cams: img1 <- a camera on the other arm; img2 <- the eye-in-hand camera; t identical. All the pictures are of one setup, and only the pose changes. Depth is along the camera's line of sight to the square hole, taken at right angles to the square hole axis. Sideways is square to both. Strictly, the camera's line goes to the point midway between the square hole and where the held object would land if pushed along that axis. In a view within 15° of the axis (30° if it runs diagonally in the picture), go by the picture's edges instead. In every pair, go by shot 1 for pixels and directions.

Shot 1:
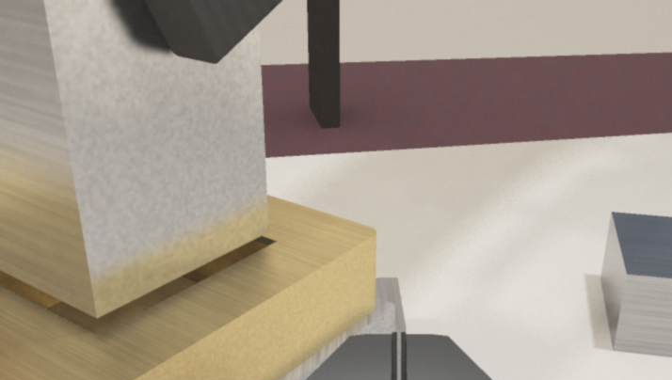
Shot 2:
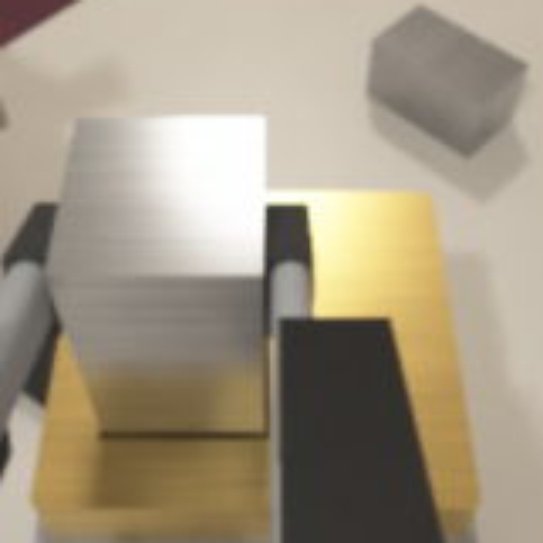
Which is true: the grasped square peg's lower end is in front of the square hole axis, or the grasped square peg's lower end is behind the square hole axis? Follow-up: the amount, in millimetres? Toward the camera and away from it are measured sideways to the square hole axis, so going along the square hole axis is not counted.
in front, 0.1 mm

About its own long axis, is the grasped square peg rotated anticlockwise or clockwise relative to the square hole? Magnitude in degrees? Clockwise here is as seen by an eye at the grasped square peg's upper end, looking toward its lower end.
0°

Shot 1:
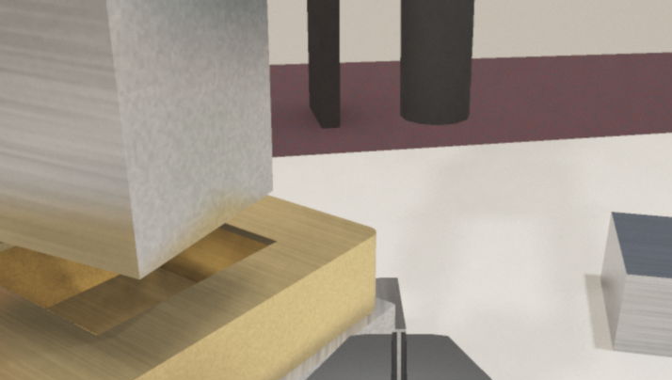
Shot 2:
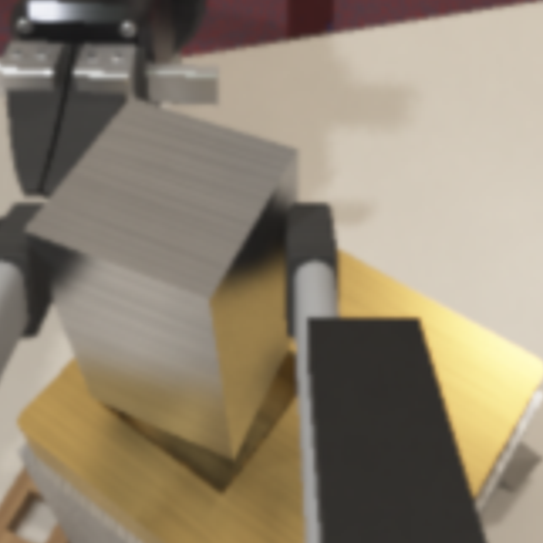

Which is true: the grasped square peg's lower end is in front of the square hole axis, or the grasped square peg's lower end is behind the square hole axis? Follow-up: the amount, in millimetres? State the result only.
in front, 2.1 mm

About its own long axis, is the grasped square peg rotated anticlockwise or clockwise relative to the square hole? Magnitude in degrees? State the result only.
anticlockwise, 11°

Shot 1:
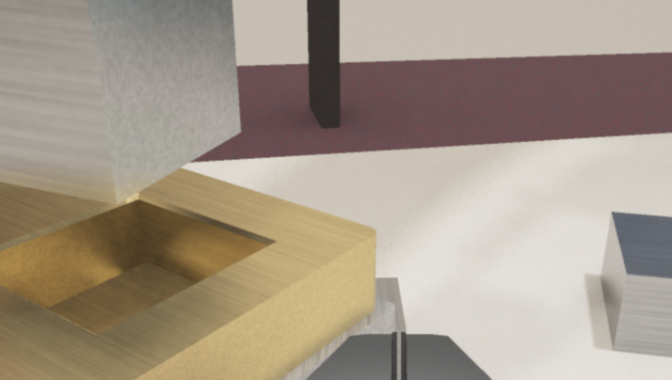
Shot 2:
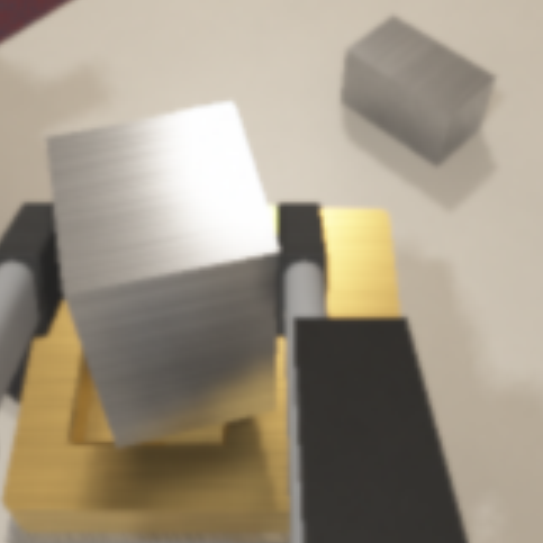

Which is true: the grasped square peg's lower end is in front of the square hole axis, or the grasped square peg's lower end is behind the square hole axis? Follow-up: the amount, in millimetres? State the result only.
behind, 10.5 mm

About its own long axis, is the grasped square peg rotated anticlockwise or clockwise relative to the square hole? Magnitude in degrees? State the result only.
anticlockwise, 14°

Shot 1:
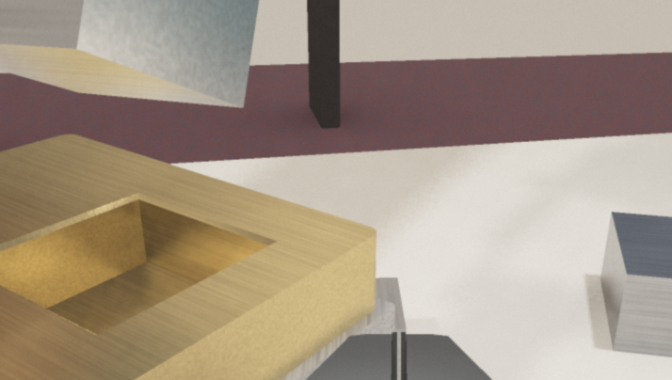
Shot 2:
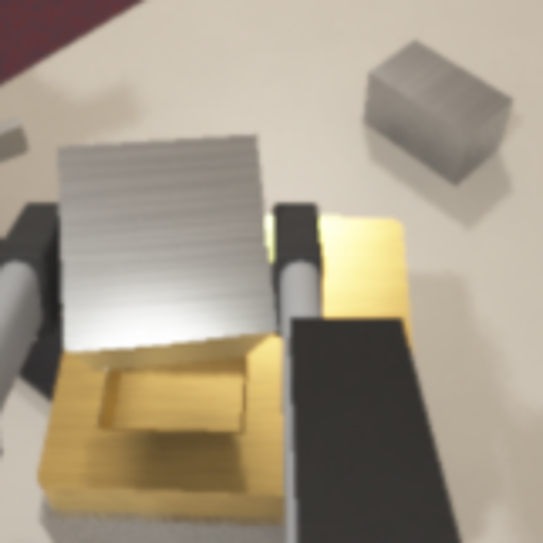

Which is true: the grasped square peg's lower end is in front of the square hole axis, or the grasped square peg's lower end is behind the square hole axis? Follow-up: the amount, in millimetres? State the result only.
in front, 2.6 mm

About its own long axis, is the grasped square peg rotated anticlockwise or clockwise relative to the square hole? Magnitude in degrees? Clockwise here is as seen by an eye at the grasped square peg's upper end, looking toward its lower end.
anticlockwise, 9°

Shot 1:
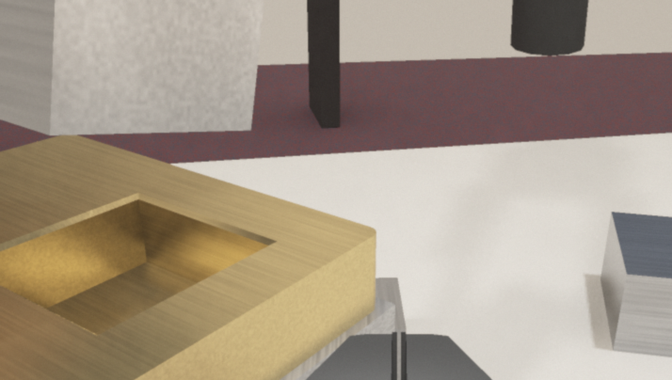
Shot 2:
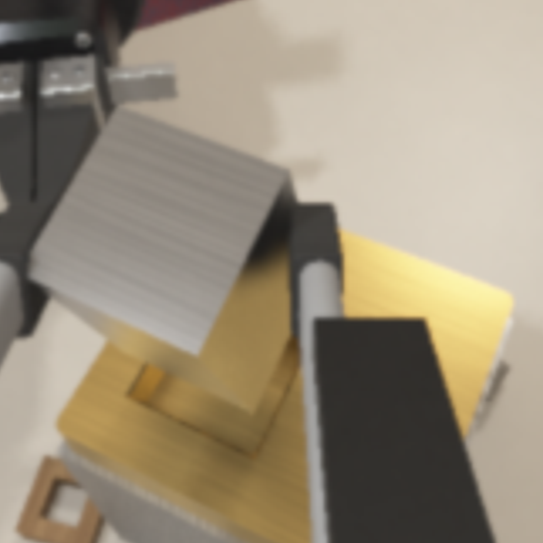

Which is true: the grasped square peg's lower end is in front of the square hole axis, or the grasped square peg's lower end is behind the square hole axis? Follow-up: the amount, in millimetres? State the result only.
in front, 1.1 mm

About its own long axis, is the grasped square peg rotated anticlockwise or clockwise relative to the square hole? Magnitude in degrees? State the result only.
0°

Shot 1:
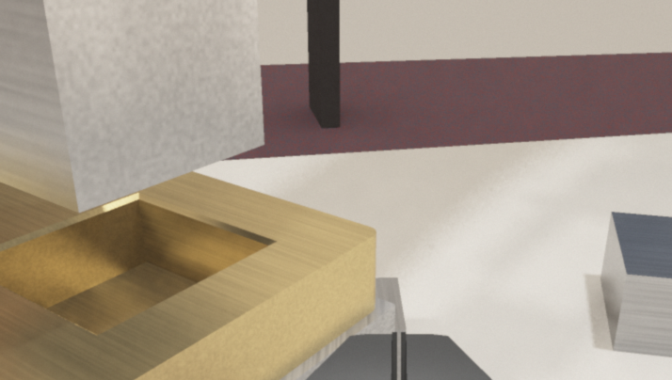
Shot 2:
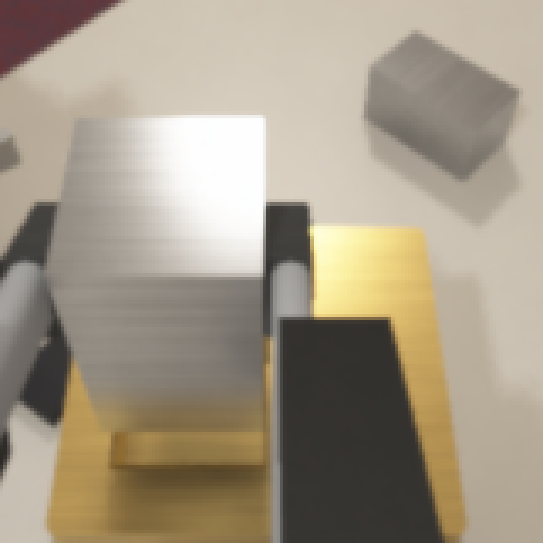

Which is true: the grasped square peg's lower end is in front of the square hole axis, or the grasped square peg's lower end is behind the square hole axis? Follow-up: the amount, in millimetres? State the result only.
0.0 mm

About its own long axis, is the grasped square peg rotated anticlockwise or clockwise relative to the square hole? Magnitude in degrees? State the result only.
0°
